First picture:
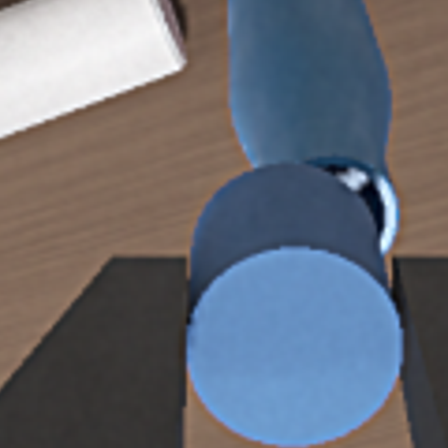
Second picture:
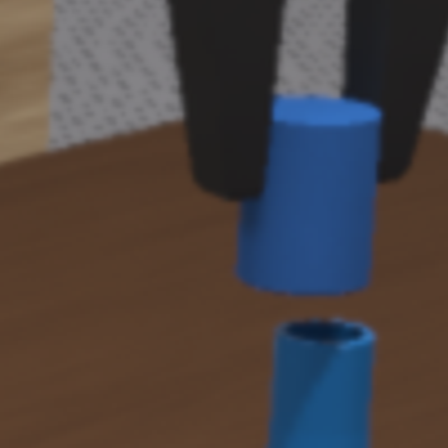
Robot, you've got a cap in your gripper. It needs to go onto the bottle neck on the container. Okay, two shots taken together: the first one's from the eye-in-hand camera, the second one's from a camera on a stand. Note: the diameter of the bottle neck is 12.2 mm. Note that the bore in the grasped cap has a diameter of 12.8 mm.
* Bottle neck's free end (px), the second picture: [324, 331]
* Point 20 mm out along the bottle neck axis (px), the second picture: [334, 171]

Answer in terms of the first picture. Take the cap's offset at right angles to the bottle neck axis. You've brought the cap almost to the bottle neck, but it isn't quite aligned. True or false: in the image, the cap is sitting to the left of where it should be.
True

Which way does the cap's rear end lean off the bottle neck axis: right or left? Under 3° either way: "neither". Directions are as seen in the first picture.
neither
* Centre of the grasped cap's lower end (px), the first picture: [285, 252]
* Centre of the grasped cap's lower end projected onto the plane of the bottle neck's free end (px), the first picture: [282, 224]
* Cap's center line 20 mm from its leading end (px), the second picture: [312, 117]
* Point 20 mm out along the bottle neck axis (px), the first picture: [345, 302]
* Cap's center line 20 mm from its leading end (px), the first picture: [293, 344]
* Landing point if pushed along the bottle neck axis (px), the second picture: [299, 336]
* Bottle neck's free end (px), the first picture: [331, 218]
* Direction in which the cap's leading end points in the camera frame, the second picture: [-0.05, 0.96, 0.27]
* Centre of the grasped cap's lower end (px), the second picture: [302, 279]
